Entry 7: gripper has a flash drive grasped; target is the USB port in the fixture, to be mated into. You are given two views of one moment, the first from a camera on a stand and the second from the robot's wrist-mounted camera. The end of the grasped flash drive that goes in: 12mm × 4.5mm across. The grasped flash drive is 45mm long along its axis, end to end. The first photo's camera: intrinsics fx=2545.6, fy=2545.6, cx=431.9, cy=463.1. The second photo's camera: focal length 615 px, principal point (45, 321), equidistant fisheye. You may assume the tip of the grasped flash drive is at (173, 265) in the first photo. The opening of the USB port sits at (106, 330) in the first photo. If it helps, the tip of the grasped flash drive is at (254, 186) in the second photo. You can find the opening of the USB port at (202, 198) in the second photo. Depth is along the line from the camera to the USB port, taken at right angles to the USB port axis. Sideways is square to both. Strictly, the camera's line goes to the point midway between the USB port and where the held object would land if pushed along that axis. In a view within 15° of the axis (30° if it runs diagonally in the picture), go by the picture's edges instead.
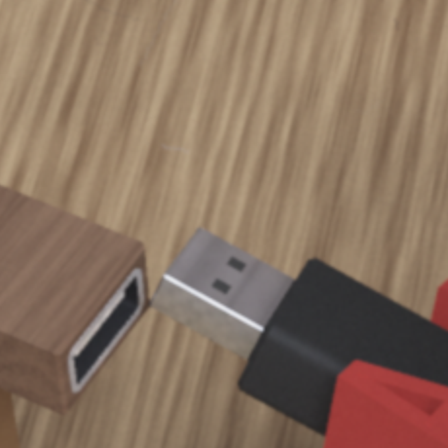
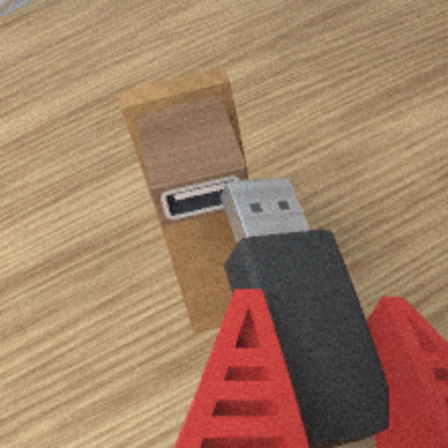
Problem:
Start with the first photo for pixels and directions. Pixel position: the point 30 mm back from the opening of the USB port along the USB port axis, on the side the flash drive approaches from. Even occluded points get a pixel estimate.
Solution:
(359, 435)

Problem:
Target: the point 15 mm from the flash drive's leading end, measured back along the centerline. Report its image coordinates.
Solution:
(298, 333)

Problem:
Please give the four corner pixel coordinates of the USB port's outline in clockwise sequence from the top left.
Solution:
(136, 273), (139, 306), (76, 387), (72, 354)

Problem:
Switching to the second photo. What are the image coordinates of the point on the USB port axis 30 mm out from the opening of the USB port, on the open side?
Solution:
(232, 333)

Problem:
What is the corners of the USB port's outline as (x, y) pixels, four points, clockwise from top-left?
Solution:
(164, 195), (234, 179), (238, 200), (171, 216)

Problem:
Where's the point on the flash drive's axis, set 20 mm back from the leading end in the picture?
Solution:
(293, 290)

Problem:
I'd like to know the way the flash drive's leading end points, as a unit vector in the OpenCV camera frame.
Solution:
[-0.17, -0.91, 0.39]

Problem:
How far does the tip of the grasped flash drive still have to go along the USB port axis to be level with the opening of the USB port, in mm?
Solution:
3 mm

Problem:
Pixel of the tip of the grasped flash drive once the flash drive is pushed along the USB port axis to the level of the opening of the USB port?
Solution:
(251, 176)

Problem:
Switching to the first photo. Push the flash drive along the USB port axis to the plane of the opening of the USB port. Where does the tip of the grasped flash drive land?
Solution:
(151, 256)

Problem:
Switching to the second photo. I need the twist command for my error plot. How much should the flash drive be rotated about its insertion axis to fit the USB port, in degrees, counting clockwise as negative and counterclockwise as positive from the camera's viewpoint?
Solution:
22°

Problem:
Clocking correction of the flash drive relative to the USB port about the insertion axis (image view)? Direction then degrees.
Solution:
CCW 22 deg

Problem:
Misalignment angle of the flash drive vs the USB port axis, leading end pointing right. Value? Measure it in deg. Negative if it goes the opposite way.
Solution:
-4

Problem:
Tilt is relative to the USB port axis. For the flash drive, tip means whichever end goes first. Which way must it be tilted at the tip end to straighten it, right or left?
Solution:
right

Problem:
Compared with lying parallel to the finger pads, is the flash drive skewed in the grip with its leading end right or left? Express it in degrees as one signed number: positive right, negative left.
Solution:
-11

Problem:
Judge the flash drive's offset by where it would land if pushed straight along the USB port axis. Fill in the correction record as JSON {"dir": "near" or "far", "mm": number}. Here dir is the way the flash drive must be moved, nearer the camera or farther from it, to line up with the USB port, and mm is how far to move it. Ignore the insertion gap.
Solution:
{"dir": "far", "mm": 2}

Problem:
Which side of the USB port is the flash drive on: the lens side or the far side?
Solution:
the lens side

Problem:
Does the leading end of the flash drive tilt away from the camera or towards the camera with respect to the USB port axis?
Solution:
towards

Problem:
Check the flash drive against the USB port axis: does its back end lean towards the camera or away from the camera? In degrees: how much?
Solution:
18° away
